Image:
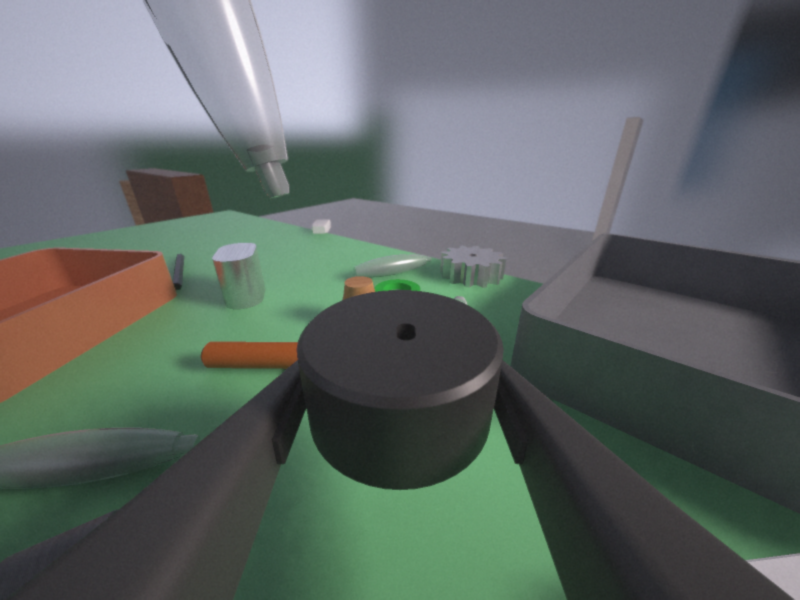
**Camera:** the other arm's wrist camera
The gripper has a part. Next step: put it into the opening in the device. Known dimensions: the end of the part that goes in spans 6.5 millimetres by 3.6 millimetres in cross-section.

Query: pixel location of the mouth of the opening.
(405, 331)
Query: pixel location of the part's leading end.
(279, 195)
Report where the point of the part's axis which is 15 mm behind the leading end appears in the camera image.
(244, 108)
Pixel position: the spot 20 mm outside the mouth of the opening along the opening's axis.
(406, 248)
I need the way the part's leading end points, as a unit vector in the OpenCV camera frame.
[0.28, 0.89, 0.35]
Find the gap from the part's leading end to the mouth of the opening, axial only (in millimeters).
30.2
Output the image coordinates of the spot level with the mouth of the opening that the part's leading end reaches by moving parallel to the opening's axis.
(301, 330)
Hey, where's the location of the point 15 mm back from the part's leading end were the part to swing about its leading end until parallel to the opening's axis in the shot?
(264, 103)
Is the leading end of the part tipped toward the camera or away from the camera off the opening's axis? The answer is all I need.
Toward
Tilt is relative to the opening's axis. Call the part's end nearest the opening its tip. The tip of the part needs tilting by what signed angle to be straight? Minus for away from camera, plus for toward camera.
-8°
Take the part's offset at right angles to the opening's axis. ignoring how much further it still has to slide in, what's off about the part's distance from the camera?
it's too far
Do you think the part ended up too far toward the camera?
No
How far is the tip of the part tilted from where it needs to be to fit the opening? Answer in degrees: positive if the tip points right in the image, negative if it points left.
+15°
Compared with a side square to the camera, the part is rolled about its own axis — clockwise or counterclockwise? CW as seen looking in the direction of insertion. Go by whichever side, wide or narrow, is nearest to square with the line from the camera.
Clockwise
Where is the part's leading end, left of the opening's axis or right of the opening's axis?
Left
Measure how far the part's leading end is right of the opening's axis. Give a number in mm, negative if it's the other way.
-23.9
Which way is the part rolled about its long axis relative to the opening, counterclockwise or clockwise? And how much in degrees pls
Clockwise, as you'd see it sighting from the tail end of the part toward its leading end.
0°
